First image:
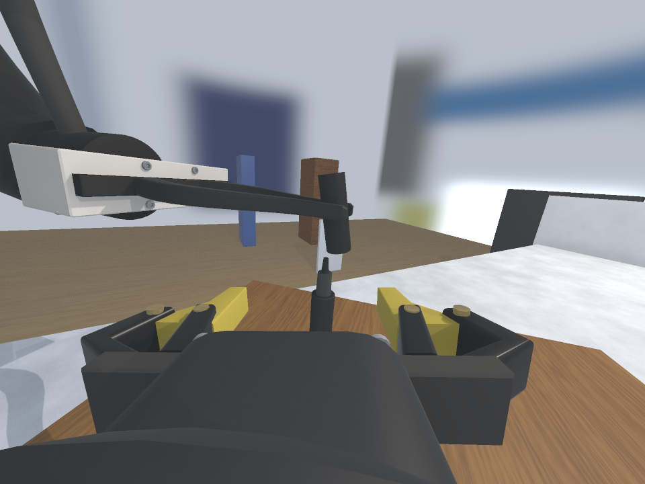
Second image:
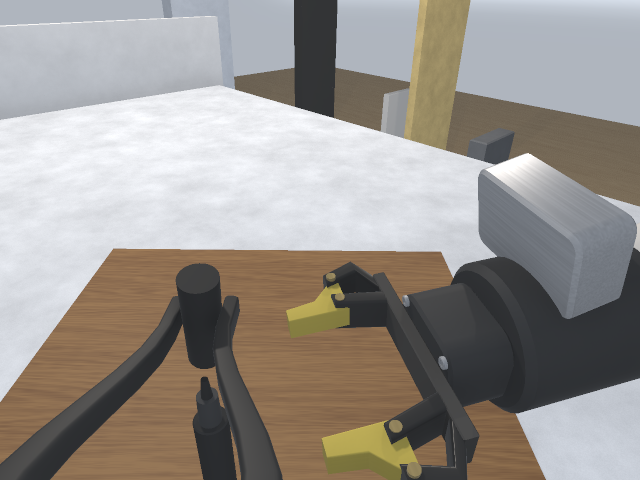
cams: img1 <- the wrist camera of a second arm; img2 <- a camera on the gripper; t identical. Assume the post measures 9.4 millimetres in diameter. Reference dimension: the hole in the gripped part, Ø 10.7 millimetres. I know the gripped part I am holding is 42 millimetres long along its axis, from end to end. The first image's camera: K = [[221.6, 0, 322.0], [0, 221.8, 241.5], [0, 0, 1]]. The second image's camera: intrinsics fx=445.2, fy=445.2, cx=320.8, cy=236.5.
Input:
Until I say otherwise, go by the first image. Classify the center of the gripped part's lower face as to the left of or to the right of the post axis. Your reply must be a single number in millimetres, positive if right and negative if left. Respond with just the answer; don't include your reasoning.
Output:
7.0
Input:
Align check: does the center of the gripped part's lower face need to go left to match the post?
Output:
Yes
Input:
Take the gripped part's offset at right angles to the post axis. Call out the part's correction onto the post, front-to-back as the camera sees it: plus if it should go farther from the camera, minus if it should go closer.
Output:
+1.6 mm
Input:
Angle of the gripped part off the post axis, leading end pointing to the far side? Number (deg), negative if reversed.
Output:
2.1
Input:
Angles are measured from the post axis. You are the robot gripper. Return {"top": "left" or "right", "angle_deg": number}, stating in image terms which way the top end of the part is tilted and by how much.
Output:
{"top": "left", "angle_deg": 10.3}
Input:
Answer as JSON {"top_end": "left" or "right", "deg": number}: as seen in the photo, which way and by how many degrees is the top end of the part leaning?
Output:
{"top_end": "left", "deg": 10.3}
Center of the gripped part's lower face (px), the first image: (338, 250)
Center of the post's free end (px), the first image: (325, 257)
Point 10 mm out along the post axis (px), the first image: (327, 241)
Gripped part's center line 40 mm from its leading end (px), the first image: (331, 177)
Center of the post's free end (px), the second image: (204, 379)
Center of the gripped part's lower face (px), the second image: (206, 353)
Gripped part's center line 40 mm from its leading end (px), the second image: (198, 281)
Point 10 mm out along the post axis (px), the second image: (201, 360)
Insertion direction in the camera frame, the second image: [-0.02, 0.86, 0.51]
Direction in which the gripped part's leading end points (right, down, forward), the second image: [-0.09, 0.76, 0.64]
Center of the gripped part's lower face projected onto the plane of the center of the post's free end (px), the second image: (208, 364)
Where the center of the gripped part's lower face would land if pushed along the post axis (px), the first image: (337, 259)
